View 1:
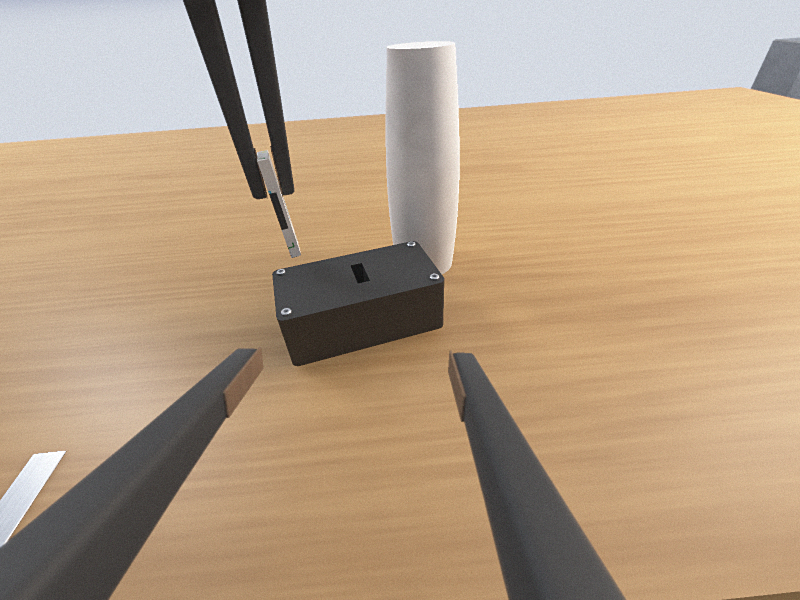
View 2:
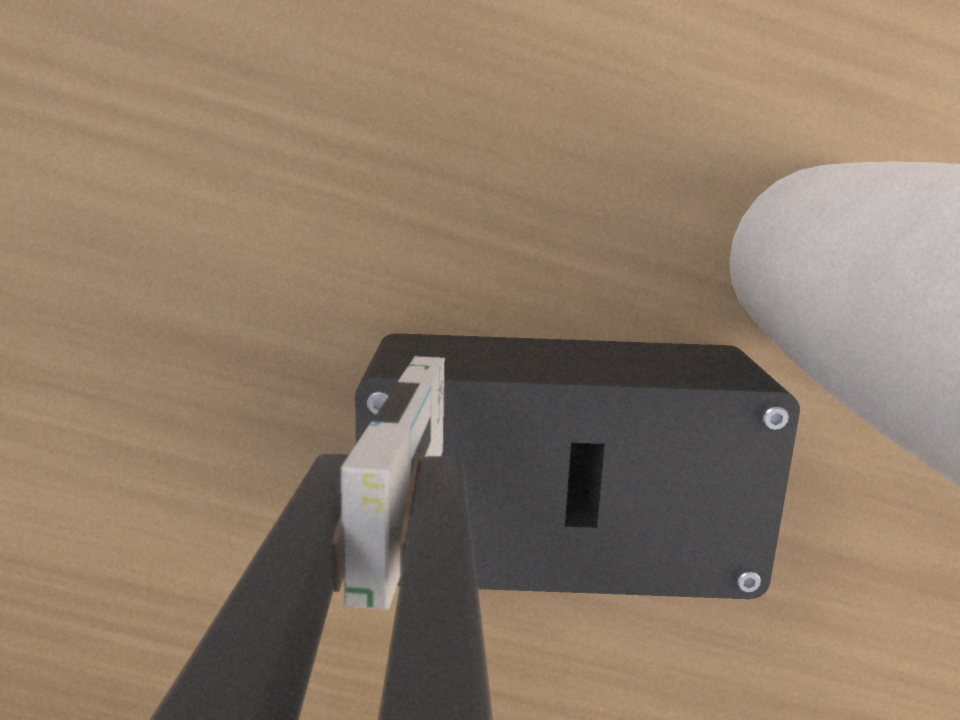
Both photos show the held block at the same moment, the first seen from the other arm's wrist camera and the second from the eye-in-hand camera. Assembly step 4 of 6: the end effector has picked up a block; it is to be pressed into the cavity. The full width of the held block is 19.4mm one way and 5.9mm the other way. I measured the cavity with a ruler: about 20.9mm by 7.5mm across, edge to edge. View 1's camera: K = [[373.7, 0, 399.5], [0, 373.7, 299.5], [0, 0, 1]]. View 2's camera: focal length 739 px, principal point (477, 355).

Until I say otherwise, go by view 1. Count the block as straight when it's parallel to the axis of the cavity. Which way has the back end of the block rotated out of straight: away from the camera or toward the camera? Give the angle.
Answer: Away from the camera, 3°
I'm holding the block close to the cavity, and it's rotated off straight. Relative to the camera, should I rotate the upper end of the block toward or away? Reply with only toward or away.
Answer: toward
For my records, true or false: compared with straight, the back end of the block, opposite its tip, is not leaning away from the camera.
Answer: False
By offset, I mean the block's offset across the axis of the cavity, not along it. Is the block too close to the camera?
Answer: No.
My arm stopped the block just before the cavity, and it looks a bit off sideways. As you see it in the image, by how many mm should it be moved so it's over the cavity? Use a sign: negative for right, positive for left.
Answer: -36 mm
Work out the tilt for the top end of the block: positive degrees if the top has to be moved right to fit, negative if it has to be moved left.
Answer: +4°
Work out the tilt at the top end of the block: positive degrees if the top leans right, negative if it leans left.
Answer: -4°
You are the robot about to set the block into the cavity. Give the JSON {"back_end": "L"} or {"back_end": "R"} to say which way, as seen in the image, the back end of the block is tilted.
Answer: {"back_end": "L"}
